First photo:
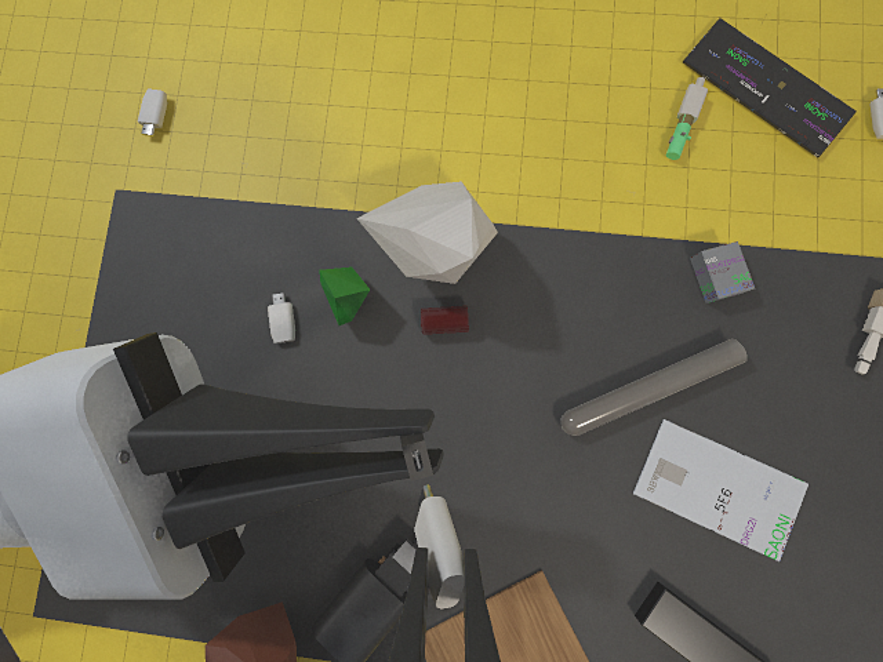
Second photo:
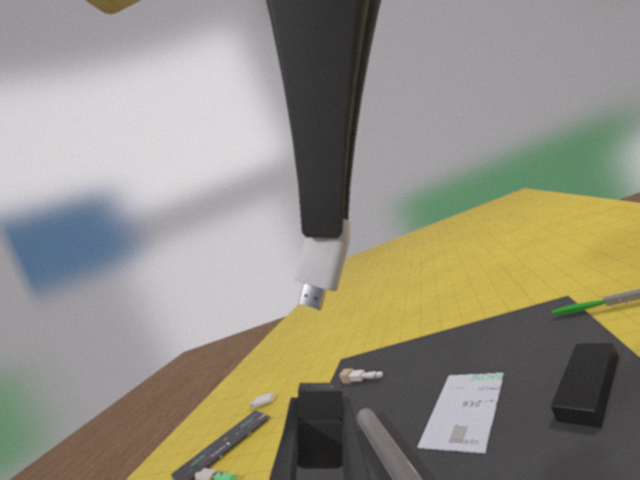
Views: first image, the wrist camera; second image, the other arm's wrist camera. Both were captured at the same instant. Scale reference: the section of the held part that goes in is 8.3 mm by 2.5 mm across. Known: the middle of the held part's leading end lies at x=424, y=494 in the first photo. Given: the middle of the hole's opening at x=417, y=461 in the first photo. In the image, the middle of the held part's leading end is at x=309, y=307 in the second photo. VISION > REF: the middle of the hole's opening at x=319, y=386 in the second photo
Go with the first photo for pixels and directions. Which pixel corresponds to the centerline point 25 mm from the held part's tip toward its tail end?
x=445, y=573
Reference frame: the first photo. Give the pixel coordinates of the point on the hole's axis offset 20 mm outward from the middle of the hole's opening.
x=424, y=495
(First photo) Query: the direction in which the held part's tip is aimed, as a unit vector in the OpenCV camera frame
[-0.24, -0.48, 0.85]
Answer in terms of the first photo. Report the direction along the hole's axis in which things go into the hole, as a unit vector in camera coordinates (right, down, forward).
[-0.15, -0.25, 0.96]
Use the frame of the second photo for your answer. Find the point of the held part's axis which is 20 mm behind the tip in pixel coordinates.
x=325, y=247
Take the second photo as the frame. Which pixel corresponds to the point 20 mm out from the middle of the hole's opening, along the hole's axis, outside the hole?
x=319, y=322
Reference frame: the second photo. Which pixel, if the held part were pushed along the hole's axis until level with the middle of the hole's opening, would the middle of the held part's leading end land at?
x=309, y=386
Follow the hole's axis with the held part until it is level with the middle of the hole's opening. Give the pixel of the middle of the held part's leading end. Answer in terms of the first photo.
x=415, y=452
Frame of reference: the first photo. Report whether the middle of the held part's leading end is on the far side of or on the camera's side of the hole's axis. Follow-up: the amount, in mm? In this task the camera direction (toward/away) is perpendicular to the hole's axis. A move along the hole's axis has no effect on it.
camera's side, 3 mm
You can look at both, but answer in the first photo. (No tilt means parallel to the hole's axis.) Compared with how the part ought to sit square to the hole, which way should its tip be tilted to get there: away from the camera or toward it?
Away from the camera
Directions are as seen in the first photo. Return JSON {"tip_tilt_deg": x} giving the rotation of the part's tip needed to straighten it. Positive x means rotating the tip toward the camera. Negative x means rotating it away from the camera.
{"tip_tilt_deg": -15}
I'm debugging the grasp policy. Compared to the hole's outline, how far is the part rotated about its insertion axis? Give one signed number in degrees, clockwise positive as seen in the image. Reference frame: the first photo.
22°
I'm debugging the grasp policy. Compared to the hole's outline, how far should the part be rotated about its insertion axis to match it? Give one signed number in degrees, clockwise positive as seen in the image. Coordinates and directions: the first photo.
-22°
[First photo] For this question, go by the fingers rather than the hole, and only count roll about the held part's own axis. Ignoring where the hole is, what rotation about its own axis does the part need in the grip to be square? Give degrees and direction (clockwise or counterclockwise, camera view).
12° counterclockwise
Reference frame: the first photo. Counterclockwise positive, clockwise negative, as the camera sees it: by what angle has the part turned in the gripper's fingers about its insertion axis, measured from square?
-12°
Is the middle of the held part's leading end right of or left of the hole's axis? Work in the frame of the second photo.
left
